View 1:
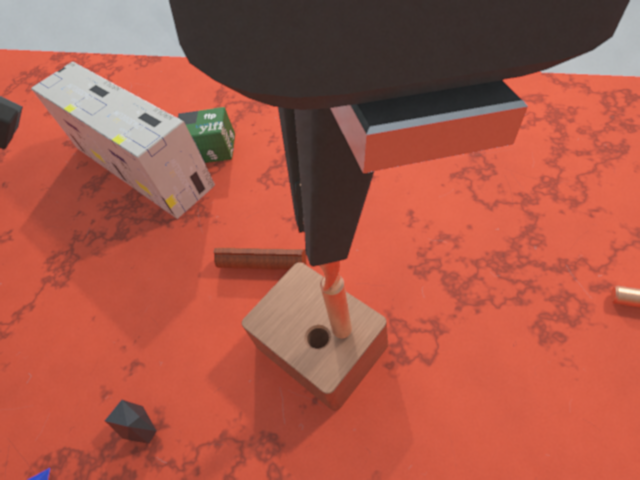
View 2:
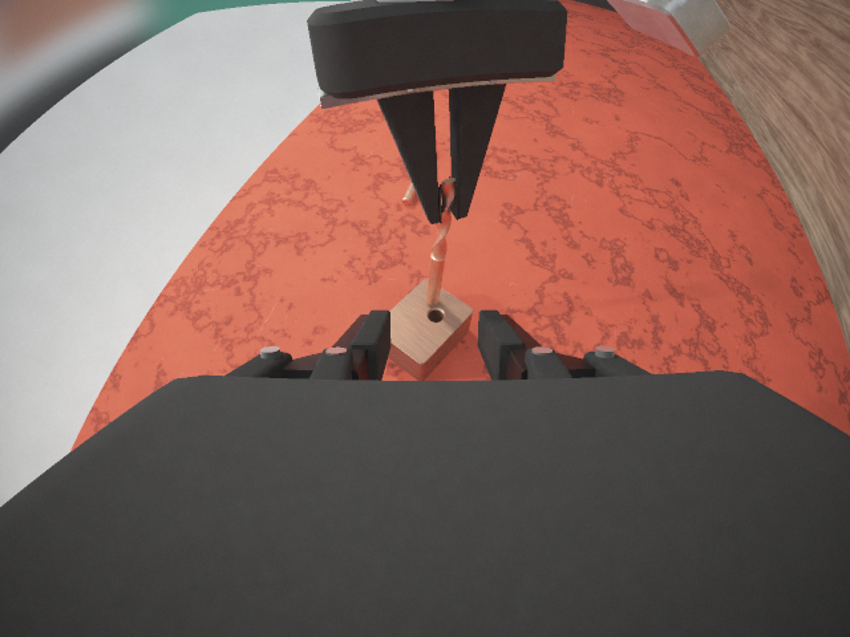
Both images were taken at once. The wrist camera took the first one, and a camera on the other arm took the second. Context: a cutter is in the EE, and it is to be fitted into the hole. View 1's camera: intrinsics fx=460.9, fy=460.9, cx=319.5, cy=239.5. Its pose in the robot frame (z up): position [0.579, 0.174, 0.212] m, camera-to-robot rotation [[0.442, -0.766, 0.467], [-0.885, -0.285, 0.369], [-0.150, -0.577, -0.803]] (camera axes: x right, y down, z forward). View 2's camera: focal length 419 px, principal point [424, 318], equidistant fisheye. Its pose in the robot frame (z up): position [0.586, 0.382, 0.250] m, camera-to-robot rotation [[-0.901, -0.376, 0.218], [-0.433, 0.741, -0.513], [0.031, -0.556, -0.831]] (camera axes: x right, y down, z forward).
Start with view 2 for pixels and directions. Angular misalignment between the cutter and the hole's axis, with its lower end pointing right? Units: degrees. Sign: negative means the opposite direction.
-2.2
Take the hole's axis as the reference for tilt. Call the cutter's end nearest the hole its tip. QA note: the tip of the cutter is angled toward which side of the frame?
Left
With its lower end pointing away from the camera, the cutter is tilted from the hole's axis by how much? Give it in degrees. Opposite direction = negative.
-1.7
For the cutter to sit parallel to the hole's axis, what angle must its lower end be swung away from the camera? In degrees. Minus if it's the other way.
1.7
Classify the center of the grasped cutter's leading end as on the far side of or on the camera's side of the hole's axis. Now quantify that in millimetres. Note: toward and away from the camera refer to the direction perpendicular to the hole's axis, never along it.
Far side, 11 mm
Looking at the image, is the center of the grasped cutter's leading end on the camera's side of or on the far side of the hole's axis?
Far side
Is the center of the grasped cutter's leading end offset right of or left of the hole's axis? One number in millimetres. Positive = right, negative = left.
-3
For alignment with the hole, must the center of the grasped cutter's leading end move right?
Yes
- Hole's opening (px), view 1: [317, 337]
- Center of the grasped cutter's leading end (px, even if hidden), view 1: [342, 329]
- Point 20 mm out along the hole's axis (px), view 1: [310, 317]
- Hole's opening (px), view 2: [436, 315]
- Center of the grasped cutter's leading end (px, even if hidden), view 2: [432, 300]
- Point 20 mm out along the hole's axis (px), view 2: [437, 296]
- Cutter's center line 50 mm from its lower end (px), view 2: [439, 247]
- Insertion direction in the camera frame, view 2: [-0.03, 0.56, 0.83]
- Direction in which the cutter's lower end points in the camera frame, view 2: [-0.07, 0.58, 0.81]
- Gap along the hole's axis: 1 mm
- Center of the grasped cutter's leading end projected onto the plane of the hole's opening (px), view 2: [432, 301]
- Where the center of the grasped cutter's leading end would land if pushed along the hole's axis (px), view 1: [342, 330]
